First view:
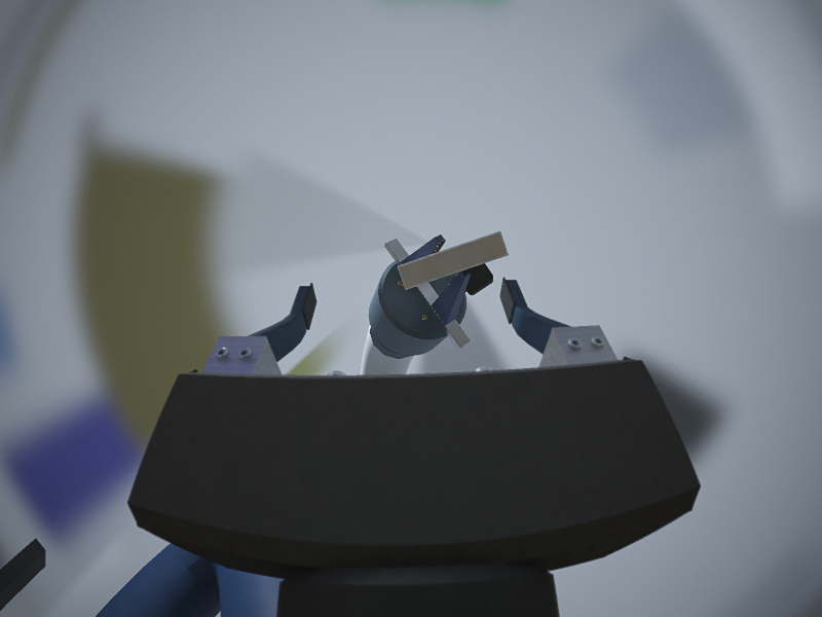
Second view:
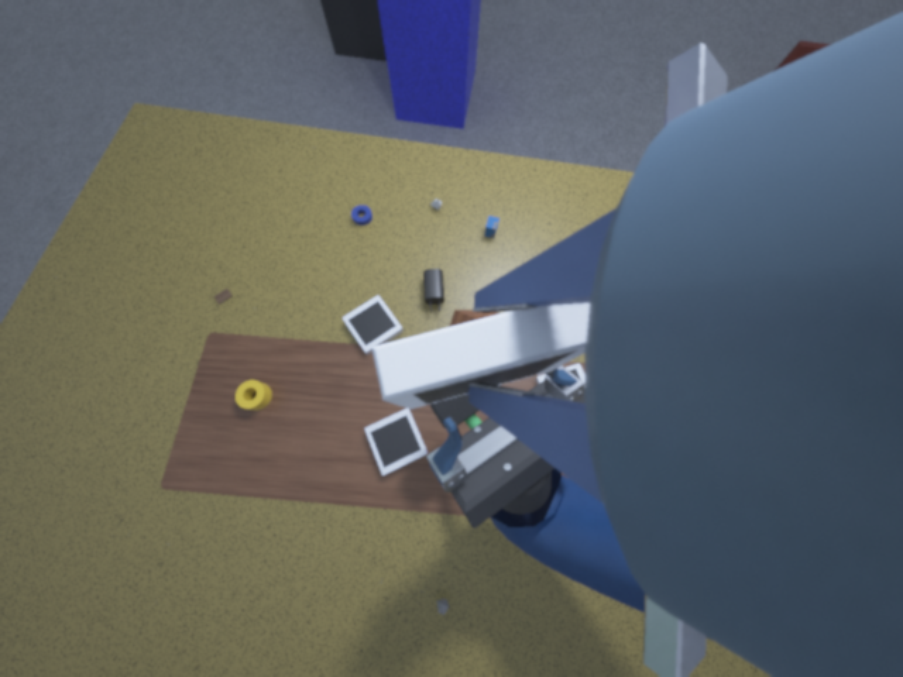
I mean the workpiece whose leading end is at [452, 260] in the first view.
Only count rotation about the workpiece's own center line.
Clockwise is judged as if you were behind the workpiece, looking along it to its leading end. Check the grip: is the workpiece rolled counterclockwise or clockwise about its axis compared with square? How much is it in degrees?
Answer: 18 deg counterclockwise
